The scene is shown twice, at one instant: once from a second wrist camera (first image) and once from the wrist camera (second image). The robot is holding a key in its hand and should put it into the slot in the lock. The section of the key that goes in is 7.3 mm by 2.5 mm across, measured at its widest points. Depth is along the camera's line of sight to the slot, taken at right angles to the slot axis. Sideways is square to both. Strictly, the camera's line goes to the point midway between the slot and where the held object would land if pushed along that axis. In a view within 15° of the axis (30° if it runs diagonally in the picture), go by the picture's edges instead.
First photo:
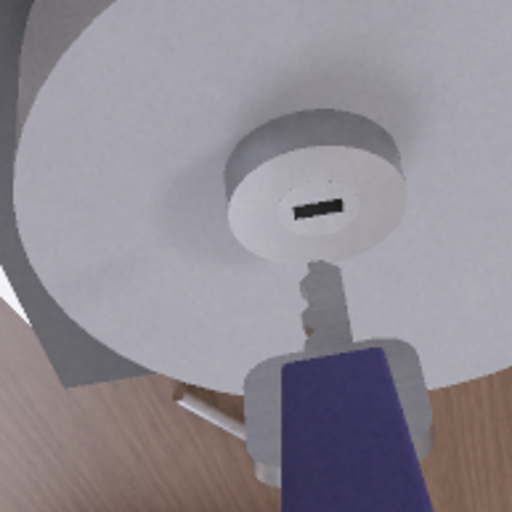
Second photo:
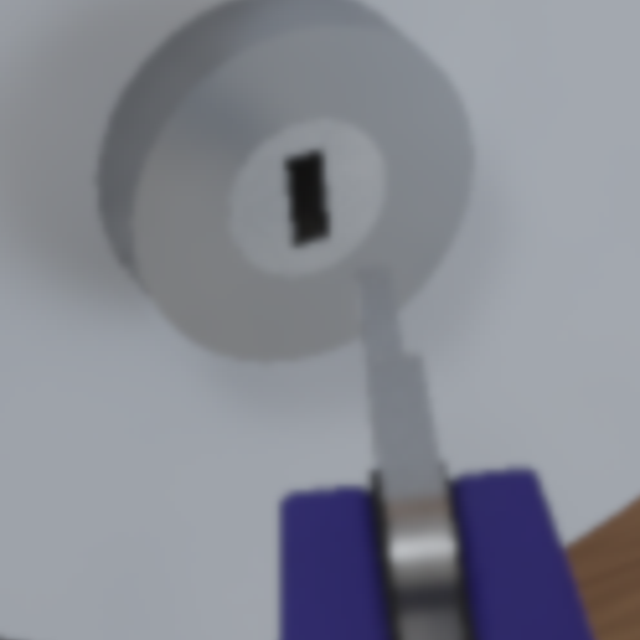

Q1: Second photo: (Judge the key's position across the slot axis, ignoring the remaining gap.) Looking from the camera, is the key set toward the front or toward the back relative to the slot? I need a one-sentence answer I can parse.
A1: It is set toward the back.
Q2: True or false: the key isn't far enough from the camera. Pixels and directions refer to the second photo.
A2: False
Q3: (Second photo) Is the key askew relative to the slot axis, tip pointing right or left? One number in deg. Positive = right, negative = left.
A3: 17
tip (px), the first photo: (316, 268)
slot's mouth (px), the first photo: (318, 208)
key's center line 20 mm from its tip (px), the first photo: (327, 342)
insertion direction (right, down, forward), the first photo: [-0.13, -0.77, 0.62]
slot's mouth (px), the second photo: (307, 198)
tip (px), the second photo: (372, 288)
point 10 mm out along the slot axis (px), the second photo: (362, 255)
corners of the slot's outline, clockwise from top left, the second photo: (283, 158), (322, 147), (331, 237), (292, 248)
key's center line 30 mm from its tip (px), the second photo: (409, 529)
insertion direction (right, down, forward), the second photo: [-0.43, -0.44, 0.78]
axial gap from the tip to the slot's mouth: 11.8 mm
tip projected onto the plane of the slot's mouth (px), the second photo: (308, 219)
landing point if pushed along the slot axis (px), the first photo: (307, 210)
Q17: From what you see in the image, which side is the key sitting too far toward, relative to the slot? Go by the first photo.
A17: The left
